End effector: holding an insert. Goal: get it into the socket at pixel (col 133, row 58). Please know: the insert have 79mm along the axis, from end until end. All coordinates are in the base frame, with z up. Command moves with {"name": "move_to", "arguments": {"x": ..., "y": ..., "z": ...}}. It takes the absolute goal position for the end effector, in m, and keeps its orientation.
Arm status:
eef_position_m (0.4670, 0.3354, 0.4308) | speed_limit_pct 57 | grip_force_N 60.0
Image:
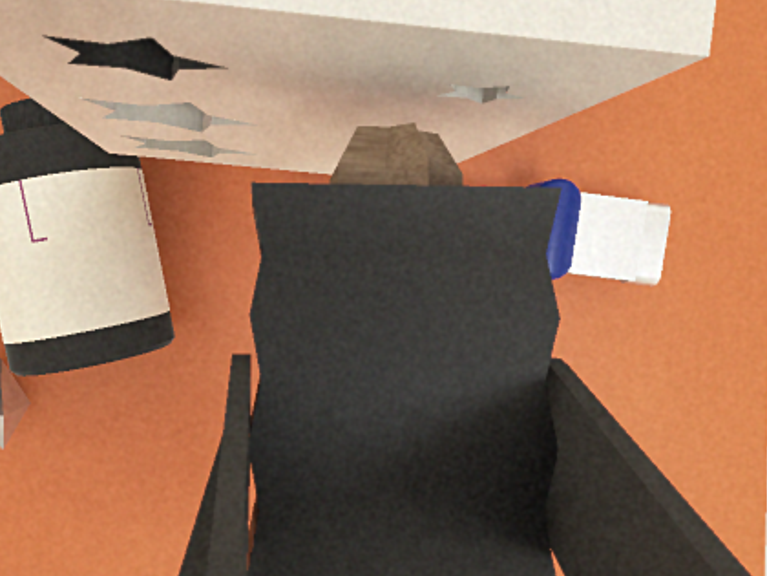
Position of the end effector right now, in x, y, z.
(0.4670, 0.3354, 0.4308)
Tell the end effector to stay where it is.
{"name": "move_to", "arguments": {"x": 0.4670, "y": 0.3354, "z": 0.4308}}
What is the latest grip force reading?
60.0 N
